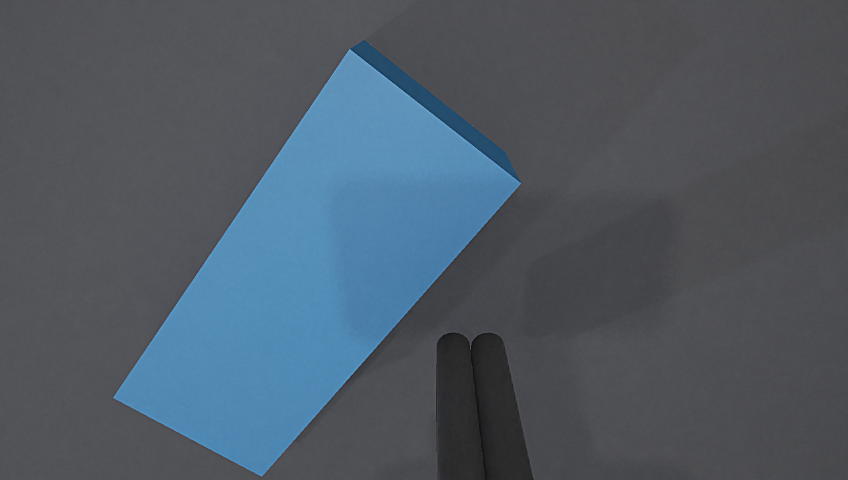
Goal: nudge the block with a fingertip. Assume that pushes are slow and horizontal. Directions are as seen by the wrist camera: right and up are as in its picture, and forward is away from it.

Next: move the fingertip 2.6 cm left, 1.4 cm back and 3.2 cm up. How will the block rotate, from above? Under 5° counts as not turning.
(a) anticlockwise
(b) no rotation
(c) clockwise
a
